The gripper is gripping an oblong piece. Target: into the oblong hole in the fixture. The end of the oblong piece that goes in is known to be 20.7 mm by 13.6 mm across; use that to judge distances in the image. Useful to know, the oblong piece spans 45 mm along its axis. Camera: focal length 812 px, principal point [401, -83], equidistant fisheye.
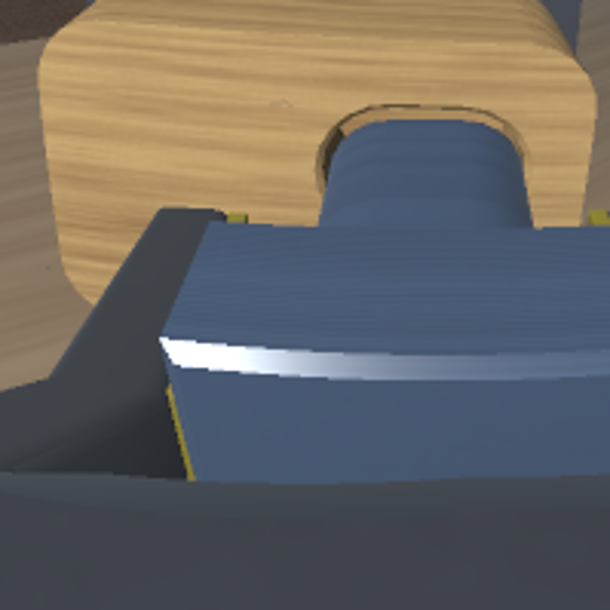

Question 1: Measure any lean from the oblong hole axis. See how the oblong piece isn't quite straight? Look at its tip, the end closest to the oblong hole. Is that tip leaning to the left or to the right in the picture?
Right

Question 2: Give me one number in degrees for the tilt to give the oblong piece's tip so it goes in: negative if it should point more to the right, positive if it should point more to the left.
+2°

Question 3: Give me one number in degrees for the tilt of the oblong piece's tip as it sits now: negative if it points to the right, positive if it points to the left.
-2°

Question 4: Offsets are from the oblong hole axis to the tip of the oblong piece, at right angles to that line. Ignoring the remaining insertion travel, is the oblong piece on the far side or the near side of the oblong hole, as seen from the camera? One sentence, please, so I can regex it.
It is on the near side.

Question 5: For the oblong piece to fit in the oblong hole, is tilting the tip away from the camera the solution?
Yes

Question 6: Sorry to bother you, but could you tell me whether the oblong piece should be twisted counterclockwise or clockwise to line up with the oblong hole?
Clockwise

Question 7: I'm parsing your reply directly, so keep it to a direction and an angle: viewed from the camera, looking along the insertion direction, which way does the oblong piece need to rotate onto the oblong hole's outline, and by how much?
clockwise 3°
